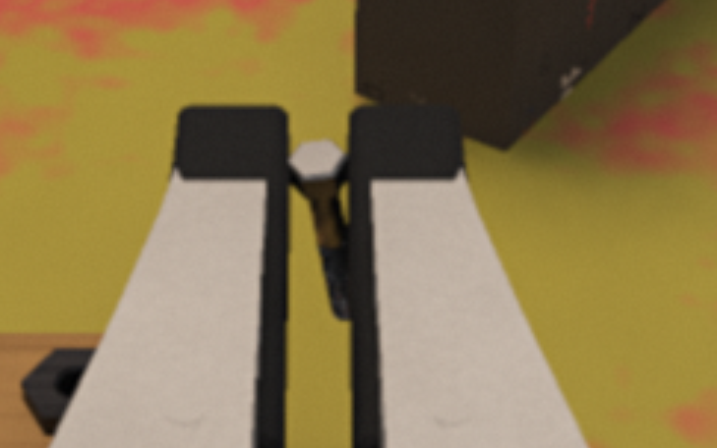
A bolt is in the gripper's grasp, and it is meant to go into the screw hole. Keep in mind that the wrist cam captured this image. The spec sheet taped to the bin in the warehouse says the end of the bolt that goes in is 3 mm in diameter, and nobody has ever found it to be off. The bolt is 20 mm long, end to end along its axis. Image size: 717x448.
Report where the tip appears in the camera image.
[347, 310]
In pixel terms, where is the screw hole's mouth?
[77, 381]
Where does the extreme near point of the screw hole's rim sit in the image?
[77, 395]
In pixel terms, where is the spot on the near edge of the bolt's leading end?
[348, 322]
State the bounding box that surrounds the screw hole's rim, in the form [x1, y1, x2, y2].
[57, 367, 98, 395]
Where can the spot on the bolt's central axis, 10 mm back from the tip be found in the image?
[331, 236]
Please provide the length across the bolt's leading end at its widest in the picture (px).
32
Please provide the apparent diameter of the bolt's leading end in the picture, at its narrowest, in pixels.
23
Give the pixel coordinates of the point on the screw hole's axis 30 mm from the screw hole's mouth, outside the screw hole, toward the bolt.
[44, 113]
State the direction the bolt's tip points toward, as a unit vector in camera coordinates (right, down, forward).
[0.15, 0.70, 0.70]
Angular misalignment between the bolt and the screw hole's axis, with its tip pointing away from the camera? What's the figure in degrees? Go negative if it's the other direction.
6
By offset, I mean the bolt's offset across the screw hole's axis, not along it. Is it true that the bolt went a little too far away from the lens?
Yes
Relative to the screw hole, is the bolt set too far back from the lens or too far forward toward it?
Too far back from the lens, 3 mm.
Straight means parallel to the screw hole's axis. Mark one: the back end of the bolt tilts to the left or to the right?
left
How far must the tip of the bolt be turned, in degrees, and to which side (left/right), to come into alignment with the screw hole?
9 degrees, left
